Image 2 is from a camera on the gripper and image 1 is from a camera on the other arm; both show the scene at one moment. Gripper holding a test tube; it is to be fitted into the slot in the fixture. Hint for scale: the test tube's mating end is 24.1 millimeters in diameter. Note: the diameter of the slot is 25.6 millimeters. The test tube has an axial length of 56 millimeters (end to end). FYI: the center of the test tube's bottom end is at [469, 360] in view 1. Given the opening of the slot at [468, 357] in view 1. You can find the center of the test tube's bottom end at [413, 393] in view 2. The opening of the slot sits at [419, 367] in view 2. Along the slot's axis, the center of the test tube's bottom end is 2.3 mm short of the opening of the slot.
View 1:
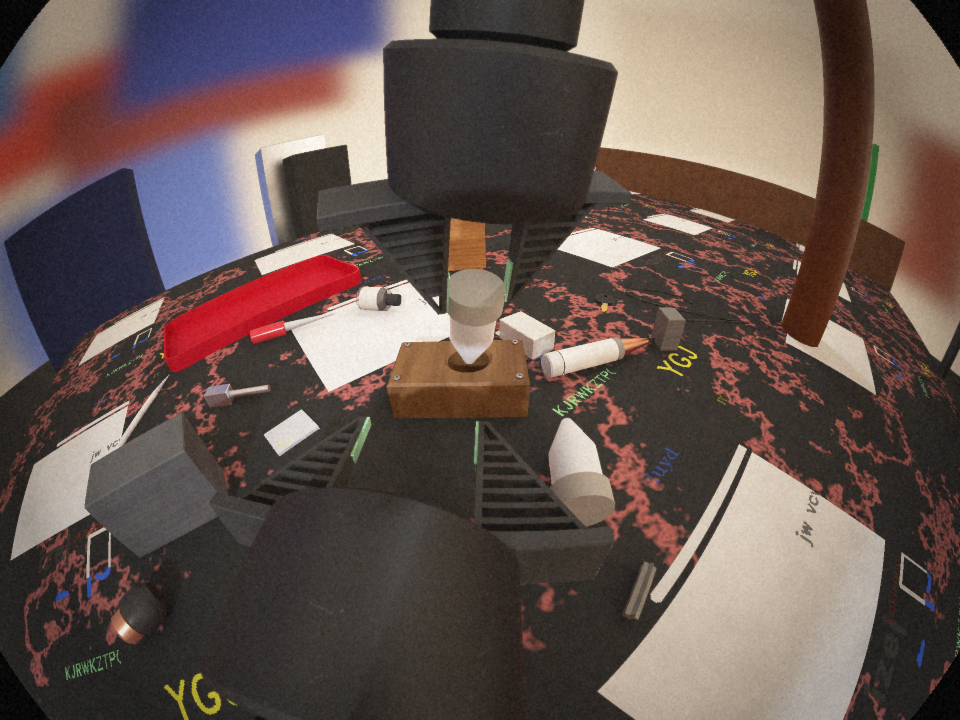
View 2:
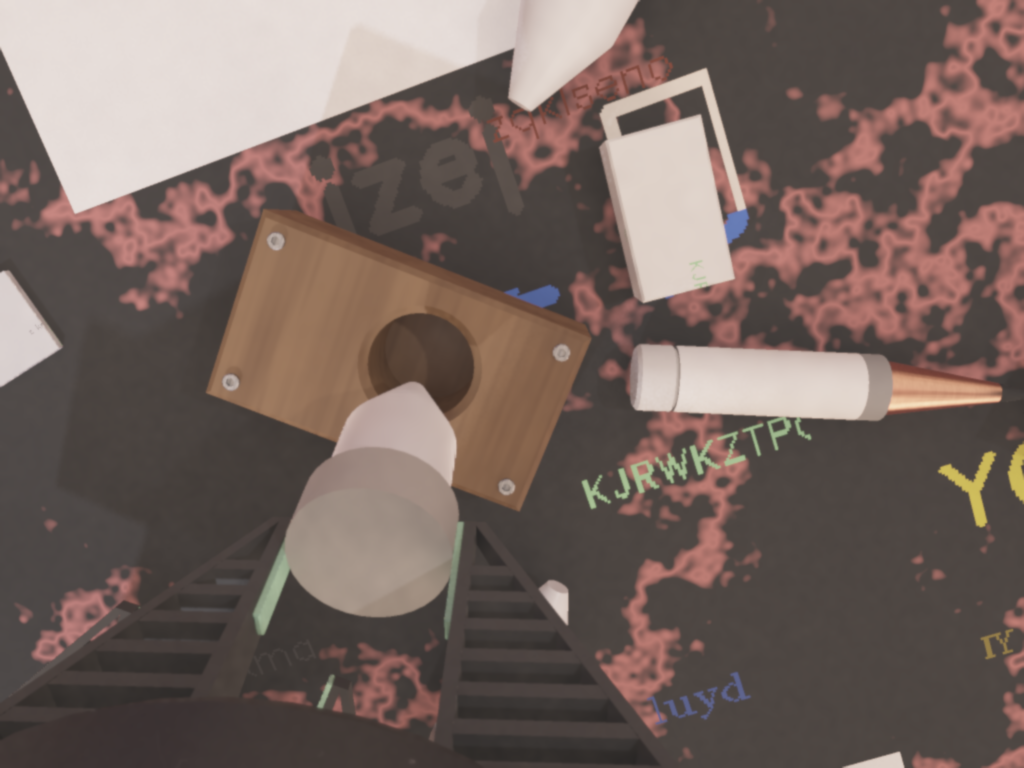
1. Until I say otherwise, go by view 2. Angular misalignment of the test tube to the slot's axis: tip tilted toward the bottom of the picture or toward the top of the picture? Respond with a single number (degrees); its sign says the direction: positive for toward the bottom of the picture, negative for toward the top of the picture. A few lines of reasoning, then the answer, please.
Tip at [413, 393]
50 mm back along its center line: [375, 532]
If it were straight, that would be at [369, 455]
The difference has a component of 80.9 px toward the bottom of the picture
At about 5.41 px/mm, that's 80.9 / 5.41 = 15.0 mm
Its back end leans asin(15.0 / 50) = 17° that way, so its tip points toward the top of the picture
So: -17
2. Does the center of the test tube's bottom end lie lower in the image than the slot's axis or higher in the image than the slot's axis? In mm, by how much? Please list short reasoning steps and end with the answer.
Tip at [413, 393], slot at [419, 367]
Gap along the axis ≈ 2.3 mm
Pushed straight in, it lands at [414, 391]
Its miss has a component of 23.3 px toward the bottom of the picture
Scale that way ≈ 4.14 px/mm
Offset = 23.3 / 4.14 = 5.6 mm
So: 5.6 mm lower
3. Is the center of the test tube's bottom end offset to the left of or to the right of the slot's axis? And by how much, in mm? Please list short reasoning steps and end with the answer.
Tip at [413, 393], slot at [419, 367]
Gap along the axis ≈ 2.3 mm
Pushed straight in, it lands at [414, 391]
Its miss has a component of 5.5 px left
Scale that way ≈ 4.2 px/mm
Offset = 5.5 / 4.2 = 1.3 mm
So: 1.3 mm left
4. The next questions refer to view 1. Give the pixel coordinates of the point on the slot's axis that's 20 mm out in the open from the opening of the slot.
[466, 329]
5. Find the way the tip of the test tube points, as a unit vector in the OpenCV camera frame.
[-0.08, 0.62, 0.78]
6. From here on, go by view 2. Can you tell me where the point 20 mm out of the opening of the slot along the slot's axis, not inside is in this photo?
[406, 385]
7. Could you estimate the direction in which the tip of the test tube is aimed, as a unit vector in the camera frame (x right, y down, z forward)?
[0.03, -0.49, 0.87]
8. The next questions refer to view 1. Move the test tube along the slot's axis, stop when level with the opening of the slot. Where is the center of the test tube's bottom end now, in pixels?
[469, 363]
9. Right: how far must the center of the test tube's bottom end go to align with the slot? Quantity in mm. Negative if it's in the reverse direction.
-0.4
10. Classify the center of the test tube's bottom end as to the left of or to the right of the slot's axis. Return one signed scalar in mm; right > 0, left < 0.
0.4
